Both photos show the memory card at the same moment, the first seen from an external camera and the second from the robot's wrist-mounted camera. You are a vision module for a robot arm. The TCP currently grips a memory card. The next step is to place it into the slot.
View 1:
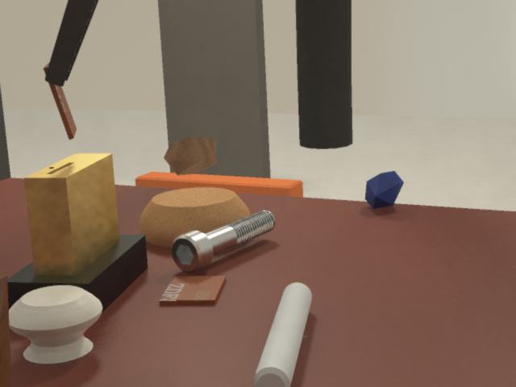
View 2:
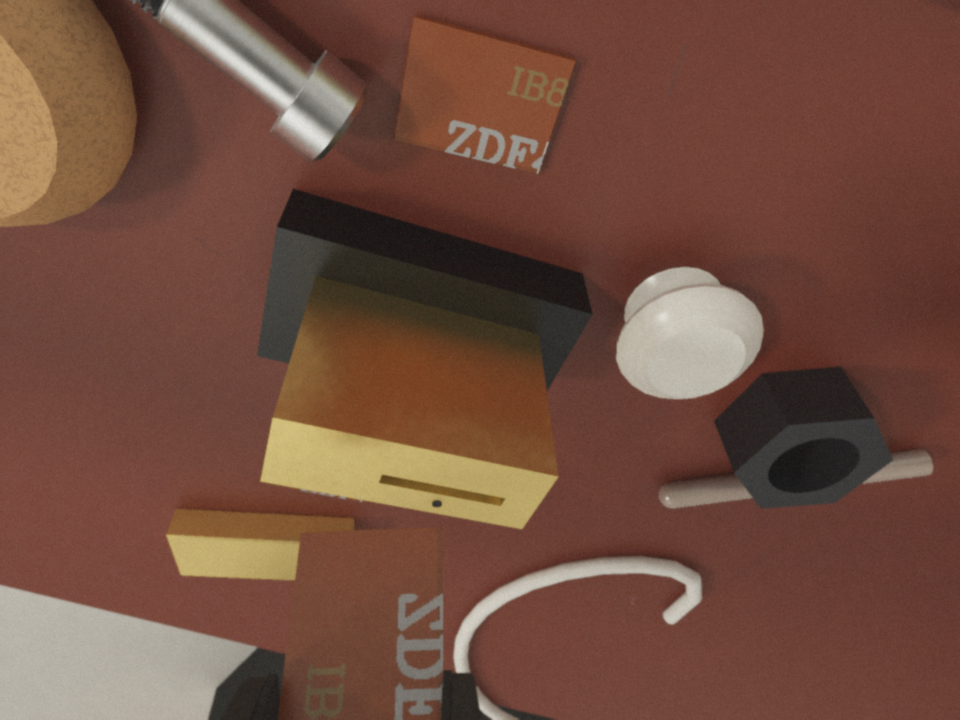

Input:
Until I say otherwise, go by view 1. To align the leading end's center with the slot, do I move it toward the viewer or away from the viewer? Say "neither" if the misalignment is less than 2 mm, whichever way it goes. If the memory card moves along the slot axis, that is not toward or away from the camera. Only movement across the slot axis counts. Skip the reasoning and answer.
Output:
Toward
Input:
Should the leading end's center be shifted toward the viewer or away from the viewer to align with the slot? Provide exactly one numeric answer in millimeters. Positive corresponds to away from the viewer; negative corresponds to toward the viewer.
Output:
-11
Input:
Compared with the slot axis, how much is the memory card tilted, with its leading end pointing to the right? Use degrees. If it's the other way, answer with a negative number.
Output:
14
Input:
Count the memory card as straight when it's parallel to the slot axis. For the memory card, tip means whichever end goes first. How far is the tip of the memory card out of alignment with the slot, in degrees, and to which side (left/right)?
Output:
14 degrees, right
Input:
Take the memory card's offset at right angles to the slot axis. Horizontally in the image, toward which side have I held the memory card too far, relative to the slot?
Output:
The right.
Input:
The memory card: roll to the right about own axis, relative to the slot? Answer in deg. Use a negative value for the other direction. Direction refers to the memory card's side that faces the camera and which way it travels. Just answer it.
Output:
20
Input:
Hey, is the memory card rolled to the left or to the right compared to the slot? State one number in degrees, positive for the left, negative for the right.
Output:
-20
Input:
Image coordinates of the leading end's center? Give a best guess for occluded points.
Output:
(73, 134)
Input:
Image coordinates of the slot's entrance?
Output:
(60, 168)
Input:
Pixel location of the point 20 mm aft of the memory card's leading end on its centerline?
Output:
(57, 91)
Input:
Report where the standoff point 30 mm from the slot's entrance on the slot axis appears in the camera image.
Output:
(53, 98)
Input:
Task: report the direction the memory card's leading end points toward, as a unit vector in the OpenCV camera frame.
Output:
[0.28, 0.92, 0.27]
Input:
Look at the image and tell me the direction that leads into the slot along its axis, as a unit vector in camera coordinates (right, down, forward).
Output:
[0.05, 0.97, 0.22]
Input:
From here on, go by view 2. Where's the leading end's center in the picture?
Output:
(372, 531)
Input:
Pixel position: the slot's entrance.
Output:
(443, 490)
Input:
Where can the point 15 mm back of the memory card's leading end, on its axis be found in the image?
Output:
(367, 624)
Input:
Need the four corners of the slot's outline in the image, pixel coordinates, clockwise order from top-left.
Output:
(381, 474), (505, 498), (500, 506), (378, 482)
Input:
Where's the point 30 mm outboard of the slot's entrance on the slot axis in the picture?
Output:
(438, 648)
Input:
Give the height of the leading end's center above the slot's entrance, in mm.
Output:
12
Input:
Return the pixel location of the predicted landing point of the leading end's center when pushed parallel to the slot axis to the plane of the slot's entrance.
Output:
(379, 473)
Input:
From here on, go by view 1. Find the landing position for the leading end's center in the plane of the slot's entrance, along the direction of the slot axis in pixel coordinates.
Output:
(75, 162)
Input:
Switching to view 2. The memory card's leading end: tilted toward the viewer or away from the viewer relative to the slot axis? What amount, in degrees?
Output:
14° toward
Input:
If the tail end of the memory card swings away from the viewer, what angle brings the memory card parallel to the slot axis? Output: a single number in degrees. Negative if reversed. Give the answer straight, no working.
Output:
-14
